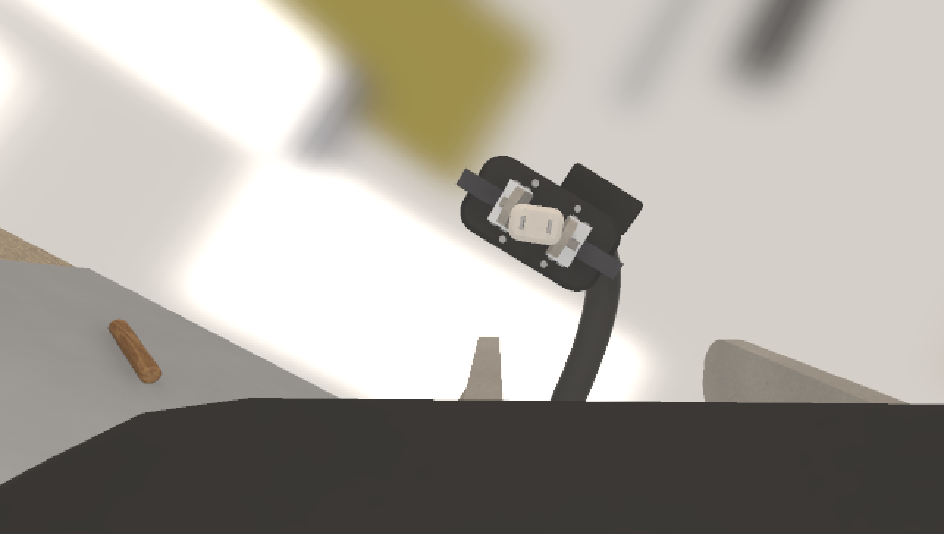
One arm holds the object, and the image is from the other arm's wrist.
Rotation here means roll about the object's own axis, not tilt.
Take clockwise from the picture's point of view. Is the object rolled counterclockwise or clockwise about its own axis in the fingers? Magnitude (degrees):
Counterclockwise, 22°
